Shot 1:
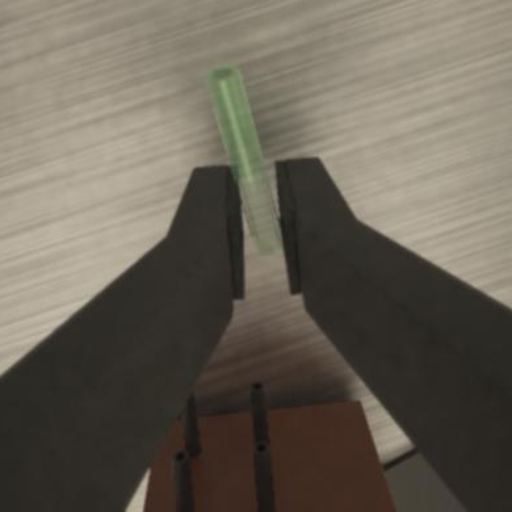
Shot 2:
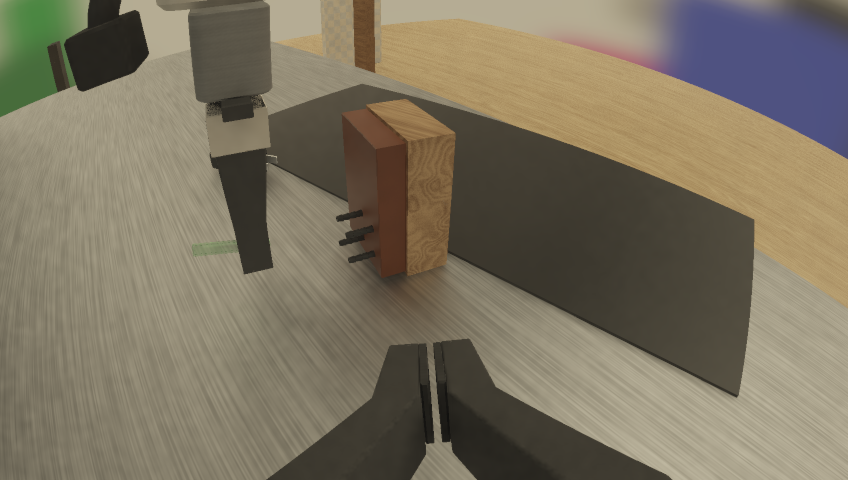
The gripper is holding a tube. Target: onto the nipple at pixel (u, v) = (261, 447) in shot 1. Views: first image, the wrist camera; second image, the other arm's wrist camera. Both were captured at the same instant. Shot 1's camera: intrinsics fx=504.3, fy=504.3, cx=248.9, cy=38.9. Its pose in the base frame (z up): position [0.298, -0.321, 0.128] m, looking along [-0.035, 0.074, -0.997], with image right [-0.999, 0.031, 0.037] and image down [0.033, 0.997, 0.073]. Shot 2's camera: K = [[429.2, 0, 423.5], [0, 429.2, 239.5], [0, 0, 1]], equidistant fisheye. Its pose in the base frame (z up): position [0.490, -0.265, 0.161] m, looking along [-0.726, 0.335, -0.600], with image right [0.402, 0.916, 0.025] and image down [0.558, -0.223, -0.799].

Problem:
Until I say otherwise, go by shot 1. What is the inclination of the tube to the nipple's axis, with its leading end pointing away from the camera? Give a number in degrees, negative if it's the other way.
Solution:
18
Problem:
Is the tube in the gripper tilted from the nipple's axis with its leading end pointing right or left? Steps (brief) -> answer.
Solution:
Leading end at (269, 245)
30 mm back along its center line: (238, 131)
If it were straight, that would be at (258, 110)
The difference has a component of 22.6 px left
At about 4.86 px/mm, that's 22.6 / 4.86 = 4.7 mm
Its rear end leans asin(4.7 / 30) = 9° that way, so its leading end points right
Final answer: Right
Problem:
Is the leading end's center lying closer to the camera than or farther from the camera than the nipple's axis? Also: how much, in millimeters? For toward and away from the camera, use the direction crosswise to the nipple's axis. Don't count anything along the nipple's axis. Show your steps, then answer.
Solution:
Shot 1: leading end at (269, 245), nipple at (261, 447)
Shot 2: leading end at (268, 243), nipple at (336, 219)
Let g be the gap along the axis, d the offset away from shot 1's camera, and s the offset to the right in shot 1
s ≈ 5.4 mm
In shot 1 it looks 34.1 mm out along the axis: 0.73 g + 0.69 d - 0.02 s = 34.1
In shot 2 it looks 3.4 mm across the axis (down is positive): 0.82 d - 0.58 s = 3.4
Solving: g = 39.3 mm, d = 8.0 mm
Final answer: Farther, 8.0 mm
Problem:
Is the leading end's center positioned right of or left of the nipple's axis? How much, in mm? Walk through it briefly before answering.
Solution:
Leading end at (269, 245), nipple at (261, 447)
Gap along the axis ≈ 39.5 mm
Pushed straight on, it lands at (283, 414)
Its miss has a component of 25.1 px right
Scale that way ≈ 4.61 px/mm
Offset = 25.1 / 4.61 = 5.4 mm
Final answer: Right, 5.4 mm
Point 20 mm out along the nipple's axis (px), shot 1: (253, 357)
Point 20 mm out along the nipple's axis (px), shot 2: (301, 228)
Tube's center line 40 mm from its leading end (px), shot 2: (198, 249)
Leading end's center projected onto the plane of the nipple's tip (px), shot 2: (335, 225)
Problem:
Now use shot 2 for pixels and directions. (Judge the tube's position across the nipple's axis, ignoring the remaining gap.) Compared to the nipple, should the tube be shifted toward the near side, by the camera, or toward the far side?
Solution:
Toward the near side, 9.1 mm.
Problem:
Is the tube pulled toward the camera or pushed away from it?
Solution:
pushed
